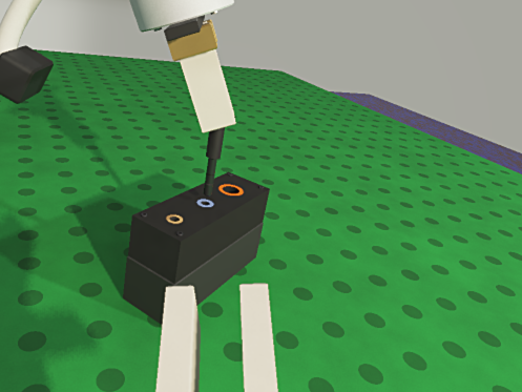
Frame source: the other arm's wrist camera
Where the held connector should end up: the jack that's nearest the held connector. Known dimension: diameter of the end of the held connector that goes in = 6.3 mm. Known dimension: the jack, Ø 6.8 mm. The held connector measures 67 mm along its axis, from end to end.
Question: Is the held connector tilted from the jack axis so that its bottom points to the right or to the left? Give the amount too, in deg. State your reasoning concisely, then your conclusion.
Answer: Bottom at (207, 195)
30 mm back along its center line: (213, 156)
If it were straight, that would be at (213, 157)
The difference has a component of 0.6 px to the left
At about 1.41 px/mm, that's 0.6 / 1.41 = 0.4 mm
Its top leans asin(0.4 / 30) = 1° that way, so its bottom points to the right
Answer: 1 deg right
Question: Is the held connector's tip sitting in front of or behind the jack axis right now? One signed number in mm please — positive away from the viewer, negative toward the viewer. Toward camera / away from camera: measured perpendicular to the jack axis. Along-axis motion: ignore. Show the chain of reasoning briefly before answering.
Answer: Bottom at (207, 195), jack at (205, 203)
Gap along the axis ≈ 7.5 mm
Pushed straight in, it lands at (205, 204)
Its miss has a component of 0.8 px toward the viewer
Scale that way ≈ 0.62 px/mm
Offset = 0.8 / 0.62 = 1.3 mm
Answer: -1.3
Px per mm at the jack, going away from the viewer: 0.6
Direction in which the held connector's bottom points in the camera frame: [-0.14, 0.95, 0.29]
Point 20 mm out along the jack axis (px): (209, 178)
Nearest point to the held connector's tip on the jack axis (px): (206, 194)
